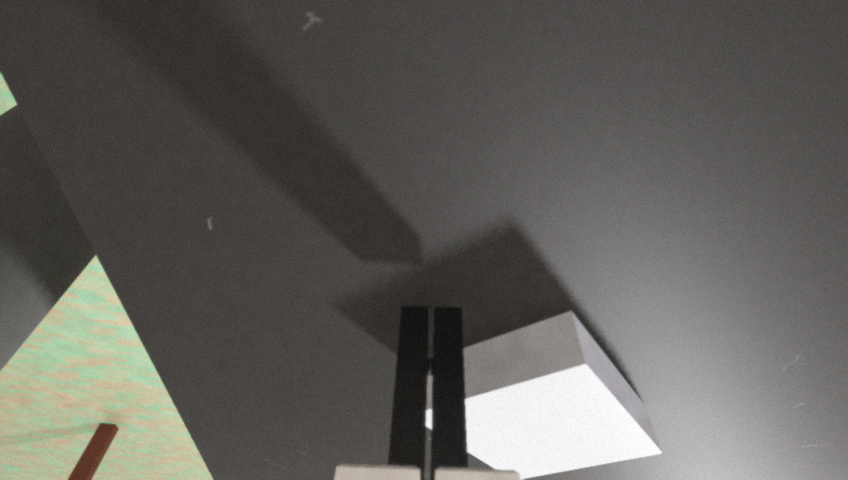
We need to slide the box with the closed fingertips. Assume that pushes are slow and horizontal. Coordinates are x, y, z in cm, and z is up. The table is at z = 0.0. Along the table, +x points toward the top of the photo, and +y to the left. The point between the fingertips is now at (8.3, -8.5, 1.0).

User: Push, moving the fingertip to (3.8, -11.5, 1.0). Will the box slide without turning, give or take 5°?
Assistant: Yes
